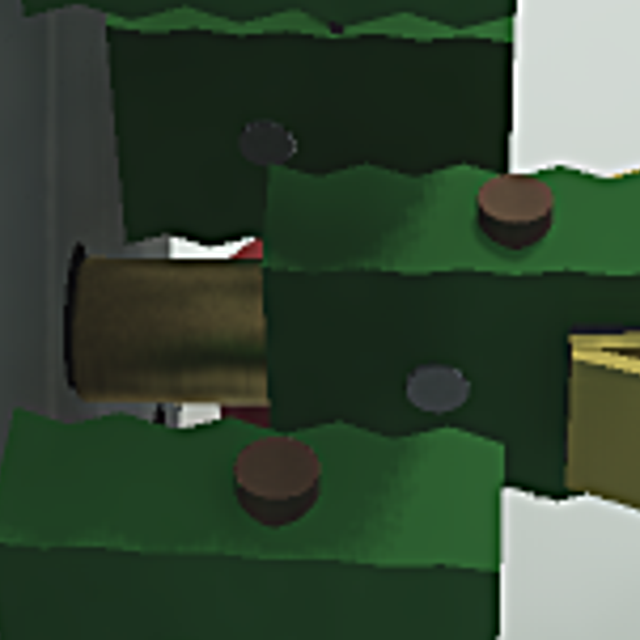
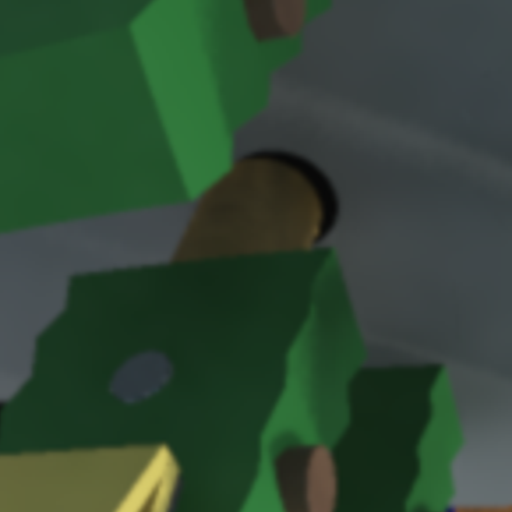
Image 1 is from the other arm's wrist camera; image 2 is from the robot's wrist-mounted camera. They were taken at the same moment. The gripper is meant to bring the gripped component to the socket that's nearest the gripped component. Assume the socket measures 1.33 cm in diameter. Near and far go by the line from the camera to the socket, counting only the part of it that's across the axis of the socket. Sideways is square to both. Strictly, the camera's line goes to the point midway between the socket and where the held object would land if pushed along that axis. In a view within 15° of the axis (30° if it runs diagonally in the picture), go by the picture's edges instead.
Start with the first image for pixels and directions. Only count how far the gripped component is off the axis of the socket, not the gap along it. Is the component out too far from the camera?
Yes

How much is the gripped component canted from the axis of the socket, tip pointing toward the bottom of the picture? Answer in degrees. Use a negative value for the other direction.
+2

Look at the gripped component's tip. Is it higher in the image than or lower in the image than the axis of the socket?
Lower

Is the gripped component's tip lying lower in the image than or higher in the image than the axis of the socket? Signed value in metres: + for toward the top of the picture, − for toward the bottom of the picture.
-0.0012

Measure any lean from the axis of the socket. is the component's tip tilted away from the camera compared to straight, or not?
no

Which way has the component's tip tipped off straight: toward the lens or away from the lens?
Toward the lens, by 2°.

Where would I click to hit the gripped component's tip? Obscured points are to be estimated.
(82, 329)

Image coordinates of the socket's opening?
(76, 315)

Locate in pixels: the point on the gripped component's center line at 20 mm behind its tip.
(302, 332)

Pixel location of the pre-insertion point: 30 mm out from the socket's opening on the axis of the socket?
(409, 329)

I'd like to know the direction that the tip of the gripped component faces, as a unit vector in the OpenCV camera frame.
[-1.00, 0.00, 0.08]

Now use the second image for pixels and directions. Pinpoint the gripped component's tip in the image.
(264, 205)

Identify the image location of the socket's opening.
(279, 201)

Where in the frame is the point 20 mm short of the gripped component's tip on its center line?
(208, 334)

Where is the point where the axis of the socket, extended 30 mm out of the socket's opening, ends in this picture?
(189, 400)

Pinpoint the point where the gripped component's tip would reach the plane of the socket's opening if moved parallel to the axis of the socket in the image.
(265, 203)

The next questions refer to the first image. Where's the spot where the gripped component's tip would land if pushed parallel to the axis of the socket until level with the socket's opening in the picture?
(78, 329)

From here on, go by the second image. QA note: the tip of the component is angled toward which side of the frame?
Left
